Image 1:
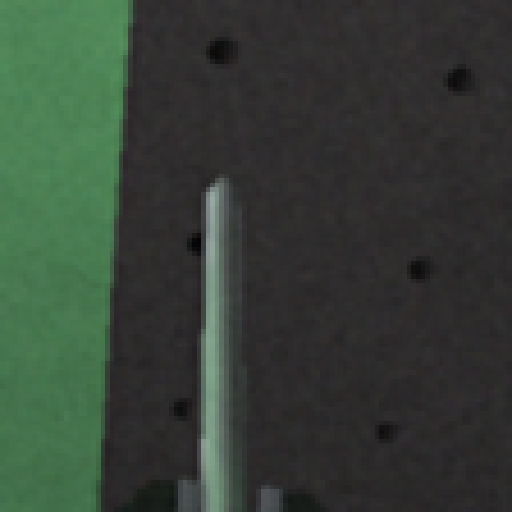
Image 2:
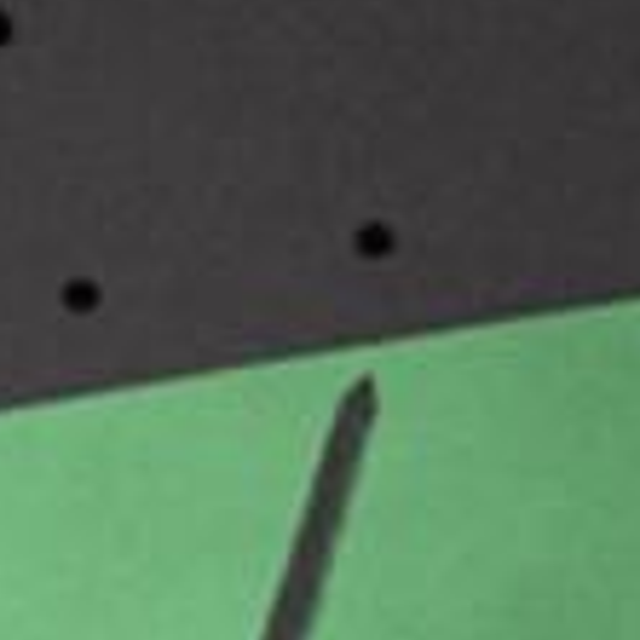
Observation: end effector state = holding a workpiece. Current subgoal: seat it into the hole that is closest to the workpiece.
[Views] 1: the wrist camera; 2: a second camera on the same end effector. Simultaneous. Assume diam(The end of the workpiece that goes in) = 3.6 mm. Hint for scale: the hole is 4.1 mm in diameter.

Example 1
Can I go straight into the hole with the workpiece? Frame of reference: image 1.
No. Swing the workpiece's rear end 3 degrees to the left and 8 degrees away from the viewer, pivoting on its tip. Shift the workpiece 1.9 mm to the left. Then guide it straight in.
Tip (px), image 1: [224, 177]
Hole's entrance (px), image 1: [223, 52]
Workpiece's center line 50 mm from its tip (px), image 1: [223, 436]
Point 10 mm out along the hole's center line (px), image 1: [217, 94]
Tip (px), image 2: [369, 374]
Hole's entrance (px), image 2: [374, 240]
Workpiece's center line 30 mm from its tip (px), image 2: [303, 582]
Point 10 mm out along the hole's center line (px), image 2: [373, 292]
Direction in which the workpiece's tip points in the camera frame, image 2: [0.18, -0.60, 0.78]
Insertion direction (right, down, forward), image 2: [0.03, -0.62, 0.78]
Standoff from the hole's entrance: 27.1 mm
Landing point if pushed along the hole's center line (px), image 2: [372, 223]
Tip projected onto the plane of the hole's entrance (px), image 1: [238, 55]

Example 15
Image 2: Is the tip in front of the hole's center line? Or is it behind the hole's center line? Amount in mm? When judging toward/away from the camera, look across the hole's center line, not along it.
In front, 1.9 mm

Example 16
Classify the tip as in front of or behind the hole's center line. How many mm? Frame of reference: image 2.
In front, 1.9 mm
